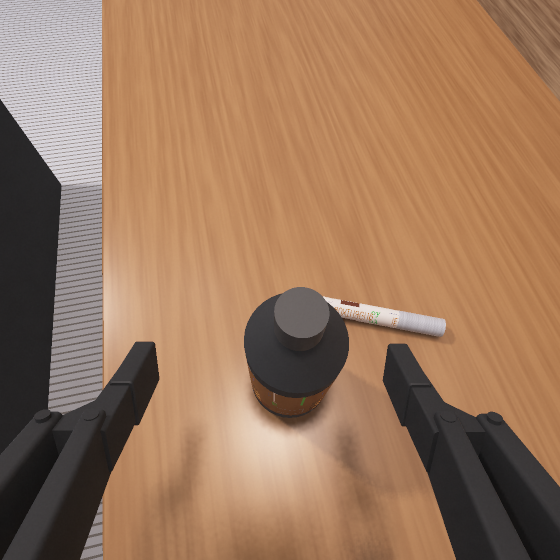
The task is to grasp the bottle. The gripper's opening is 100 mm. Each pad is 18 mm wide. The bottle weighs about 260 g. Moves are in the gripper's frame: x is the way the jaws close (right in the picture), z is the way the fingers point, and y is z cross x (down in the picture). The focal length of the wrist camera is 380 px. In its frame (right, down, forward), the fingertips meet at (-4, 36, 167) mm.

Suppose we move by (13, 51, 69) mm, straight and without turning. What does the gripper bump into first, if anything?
Nothing

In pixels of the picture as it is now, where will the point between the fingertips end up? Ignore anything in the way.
(292, 366)

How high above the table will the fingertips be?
73 mm

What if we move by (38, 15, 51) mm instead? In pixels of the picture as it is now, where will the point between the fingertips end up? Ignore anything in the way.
(337, 332)

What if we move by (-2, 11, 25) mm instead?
(268, 351)

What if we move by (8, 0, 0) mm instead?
(290, 362)

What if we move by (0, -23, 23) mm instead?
(272, 293)

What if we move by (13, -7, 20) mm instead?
(299, 326)

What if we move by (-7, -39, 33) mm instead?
(258, 254)

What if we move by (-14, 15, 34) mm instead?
(245, 349)
